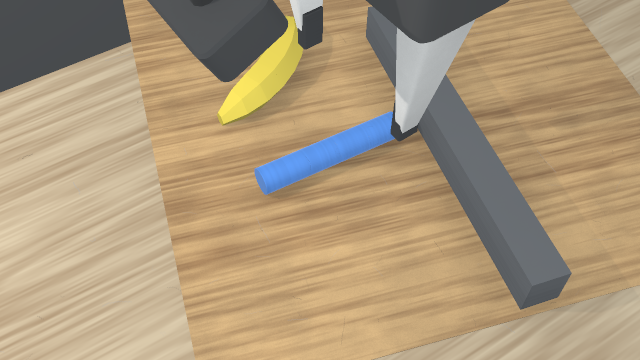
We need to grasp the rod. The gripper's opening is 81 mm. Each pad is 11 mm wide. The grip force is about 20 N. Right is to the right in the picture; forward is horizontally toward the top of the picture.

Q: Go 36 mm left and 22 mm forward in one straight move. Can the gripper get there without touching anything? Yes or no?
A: Yes
